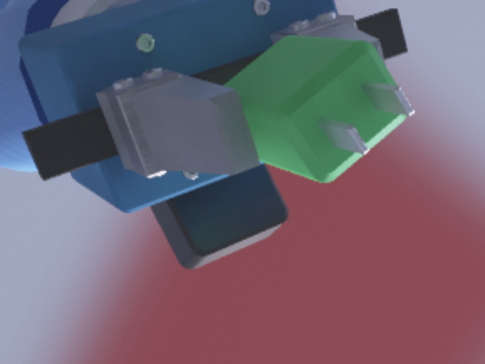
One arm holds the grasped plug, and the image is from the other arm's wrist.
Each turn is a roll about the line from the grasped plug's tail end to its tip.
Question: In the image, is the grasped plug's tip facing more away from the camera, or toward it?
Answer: Toward
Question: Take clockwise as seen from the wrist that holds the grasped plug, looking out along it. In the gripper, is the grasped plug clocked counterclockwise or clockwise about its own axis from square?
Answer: Clockwise
